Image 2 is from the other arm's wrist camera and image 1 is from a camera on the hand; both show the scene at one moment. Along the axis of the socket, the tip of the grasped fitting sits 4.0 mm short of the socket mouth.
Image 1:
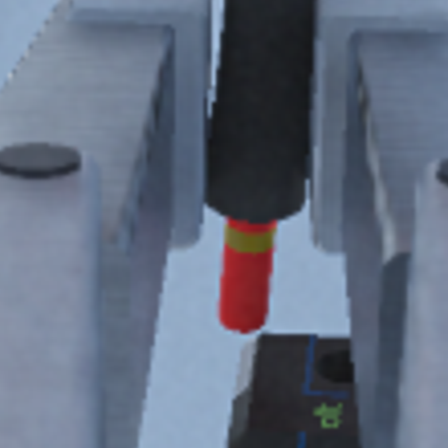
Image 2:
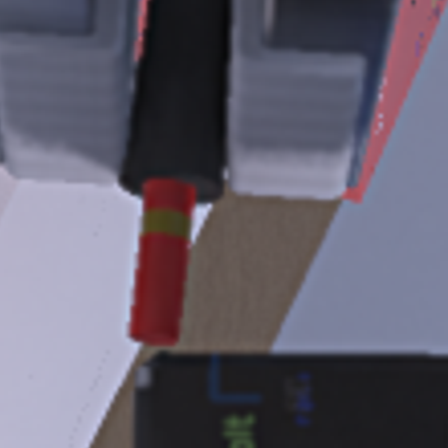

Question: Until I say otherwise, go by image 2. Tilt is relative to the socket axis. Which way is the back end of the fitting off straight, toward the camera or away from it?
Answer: Toward the camera, by 2°.

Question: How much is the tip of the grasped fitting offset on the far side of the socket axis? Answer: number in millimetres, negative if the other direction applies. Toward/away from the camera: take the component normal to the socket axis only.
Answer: +1.4

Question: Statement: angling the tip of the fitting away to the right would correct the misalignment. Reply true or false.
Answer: true

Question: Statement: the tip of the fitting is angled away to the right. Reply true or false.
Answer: false
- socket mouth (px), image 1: (344,366)
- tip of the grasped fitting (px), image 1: (242,319)
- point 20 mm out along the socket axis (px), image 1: (347,166)
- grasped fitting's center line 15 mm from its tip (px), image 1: (255,172)
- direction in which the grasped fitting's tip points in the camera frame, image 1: [-0.06, 0.85, 0.53]
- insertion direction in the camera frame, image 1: [0.02, 0.87, 0.49]
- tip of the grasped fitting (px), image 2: (153,339)
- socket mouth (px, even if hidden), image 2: (259,385)
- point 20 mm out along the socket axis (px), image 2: (264,150)
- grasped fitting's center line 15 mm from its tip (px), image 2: (173,163)
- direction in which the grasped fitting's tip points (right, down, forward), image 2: [-0.11, 0.99, -0.06]
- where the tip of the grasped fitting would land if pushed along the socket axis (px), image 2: (152,387)
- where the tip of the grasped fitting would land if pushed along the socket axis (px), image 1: (243,357)
